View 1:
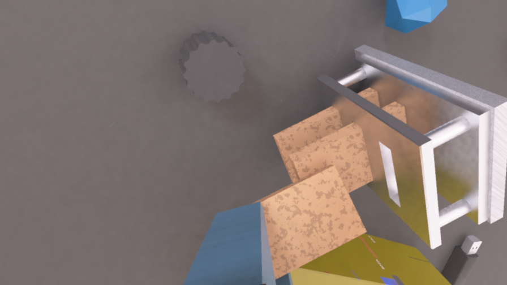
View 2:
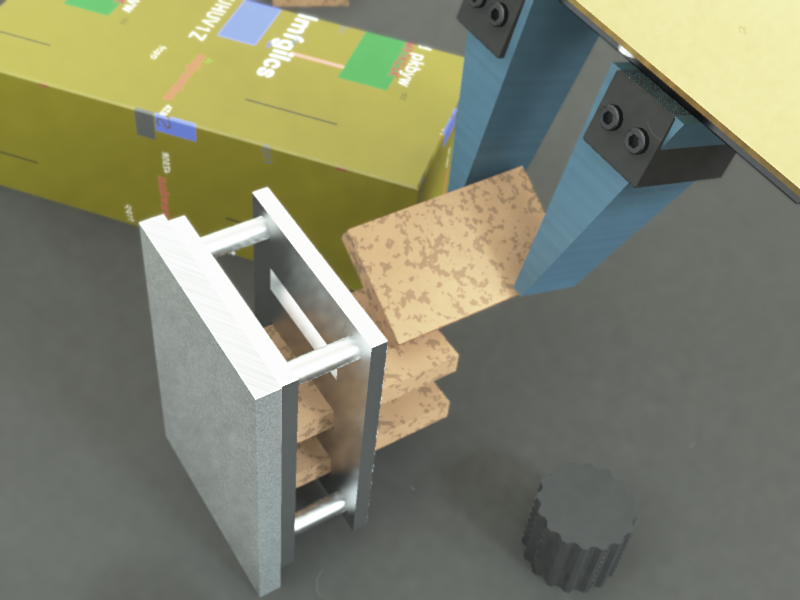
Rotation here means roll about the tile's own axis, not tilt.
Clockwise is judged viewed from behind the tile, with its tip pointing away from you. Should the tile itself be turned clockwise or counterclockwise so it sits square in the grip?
clockwise
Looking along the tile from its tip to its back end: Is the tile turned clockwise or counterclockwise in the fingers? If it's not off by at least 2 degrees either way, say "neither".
clockwise
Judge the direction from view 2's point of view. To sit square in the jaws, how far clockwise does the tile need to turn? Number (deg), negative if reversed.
-31
